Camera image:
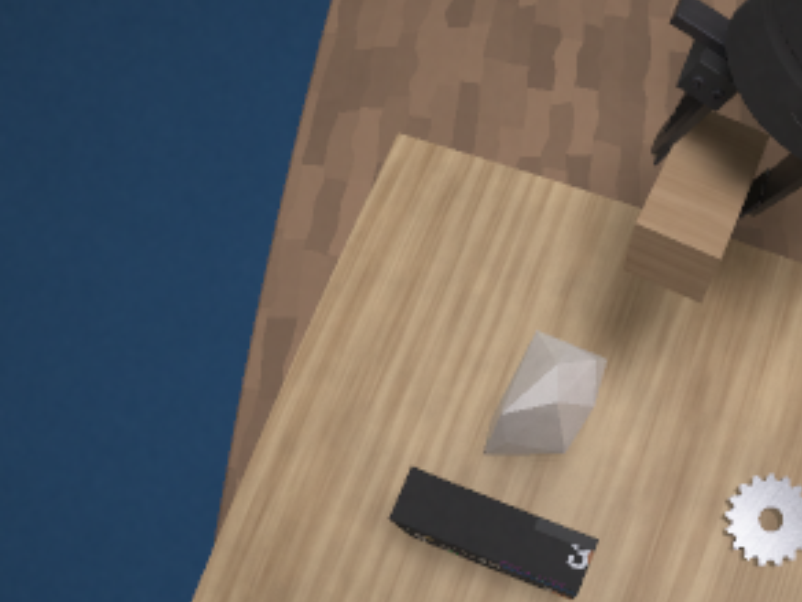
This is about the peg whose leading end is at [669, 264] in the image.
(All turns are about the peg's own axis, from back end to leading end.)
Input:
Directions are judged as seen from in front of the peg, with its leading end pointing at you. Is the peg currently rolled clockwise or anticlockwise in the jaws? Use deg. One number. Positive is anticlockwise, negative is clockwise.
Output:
+20

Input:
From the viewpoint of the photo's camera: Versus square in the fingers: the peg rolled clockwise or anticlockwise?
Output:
Anticlockwise

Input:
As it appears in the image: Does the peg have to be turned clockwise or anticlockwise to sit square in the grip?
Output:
Clockwise
